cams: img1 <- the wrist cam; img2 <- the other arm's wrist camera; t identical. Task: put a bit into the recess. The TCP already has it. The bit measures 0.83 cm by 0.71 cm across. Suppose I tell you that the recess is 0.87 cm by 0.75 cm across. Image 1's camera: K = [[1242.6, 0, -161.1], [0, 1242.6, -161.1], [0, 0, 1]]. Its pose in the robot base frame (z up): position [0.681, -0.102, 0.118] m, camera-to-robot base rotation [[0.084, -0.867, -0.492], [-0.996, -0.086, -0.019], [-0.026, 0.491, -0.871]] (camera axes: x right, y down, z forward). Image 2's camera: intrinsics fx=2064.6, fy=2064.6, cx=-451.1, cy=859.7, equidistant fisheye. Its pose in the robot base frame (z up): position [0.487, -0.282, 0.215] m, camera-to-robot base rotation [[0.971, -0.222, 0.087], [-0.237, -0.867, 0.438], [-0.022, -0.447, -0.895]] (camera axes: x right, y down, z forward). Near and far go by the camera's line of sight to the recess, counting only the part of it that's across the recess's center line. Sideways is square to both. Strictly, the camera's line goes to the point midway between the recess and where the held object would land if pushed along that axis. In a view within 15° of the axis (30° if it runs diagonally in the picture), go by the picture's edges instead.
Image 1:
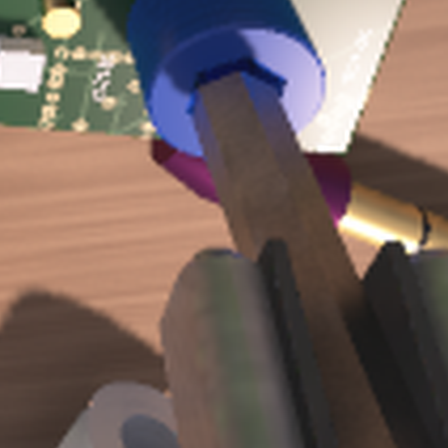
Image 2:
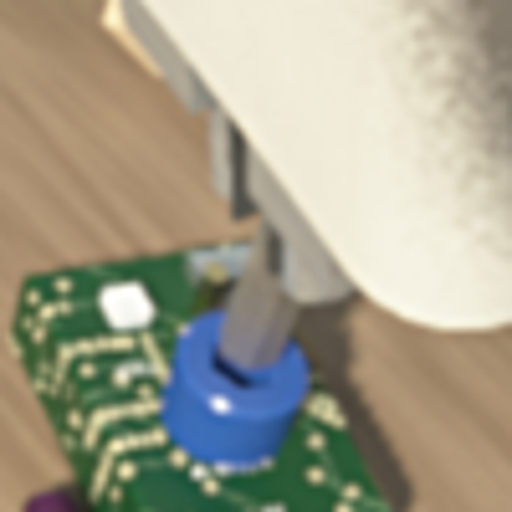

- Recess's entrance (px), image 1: (236, 96)
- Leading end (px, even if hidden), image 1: (232, 101)
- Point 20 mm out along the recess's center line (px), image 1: (298, 262)
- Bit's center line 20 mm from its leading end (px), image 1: (297, 269)
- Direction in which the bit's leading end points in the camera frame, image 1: [0.01, -0.48, 0.87]
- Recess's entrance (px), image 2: (244, 361)
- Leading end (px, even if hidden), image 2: (247, 348)
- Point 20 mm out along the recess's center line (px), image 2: (285, 252)
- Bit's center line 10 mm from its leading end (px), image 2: (268, 295)
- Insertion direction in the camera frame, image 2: [0.02, 0.45, 0.89]
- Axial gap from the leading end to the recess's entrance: 1.4 mm
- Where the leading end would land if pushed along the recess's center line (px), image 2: (244, 355)
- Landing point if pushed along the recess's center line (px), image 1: (228, 91)
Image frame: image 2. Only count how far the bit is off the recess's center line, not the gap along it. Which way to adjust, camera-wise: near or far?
Near.
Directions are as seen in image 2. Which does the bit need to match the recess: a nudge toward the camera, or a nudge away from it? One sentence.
It needs a nudge toward the camera.
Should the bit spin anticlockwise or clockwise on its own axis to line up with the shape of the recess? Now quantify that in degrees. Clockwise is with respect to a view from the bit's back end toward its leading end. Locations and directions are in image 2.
6° clockwise
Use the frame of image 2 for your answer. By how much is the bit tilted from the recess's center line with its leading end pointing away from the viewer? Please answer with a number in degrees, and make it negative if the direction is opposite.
0
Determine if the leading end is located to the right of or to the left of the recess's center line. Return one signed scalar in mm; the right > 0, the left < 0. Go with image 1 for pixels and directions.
-0.6
